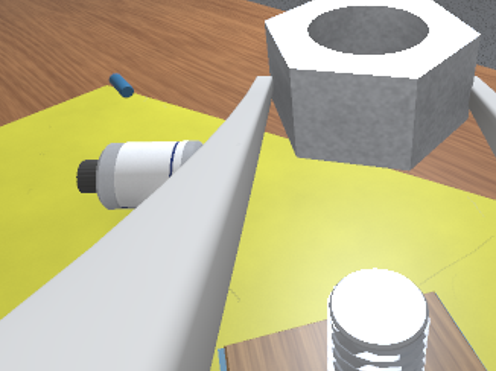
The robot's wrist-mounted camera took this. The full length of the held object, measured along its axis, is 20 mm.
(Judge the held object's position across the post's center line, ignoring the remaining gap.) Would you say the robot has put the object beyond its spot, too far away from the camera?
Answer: Yes
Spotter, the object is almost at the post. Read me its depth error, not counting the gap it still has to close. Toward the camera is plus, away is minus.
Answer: -14.9 mm
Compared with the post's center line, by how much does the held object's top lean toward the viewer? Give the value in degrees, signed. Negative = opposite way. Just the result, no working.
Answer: 8
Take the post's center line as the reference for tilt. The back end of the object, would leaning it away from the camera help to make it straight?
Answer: Yes
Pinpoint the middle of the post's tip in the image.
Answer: (378, 303)
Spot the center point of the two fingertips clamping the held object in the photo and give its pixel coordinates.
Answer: (366, 82)
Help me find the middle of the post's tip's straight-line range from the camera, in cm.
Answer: 12.3 cm
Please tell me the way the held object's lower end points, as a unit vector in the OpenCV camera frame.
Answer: [0.03, 0.85, 0.52]
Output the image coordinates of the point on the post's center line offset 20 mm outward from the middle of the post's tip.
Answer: (382, 234)
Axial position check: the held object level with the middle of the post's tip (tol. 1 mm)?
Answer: no
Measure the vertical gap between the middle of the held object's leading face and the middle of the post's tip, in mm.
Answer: 42.1
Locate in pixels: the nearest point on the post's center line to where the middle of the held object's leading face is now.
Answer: (387, 144)
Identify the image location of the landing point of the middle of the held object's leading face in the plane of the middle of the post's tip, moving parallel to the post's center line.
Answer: (361, 255)
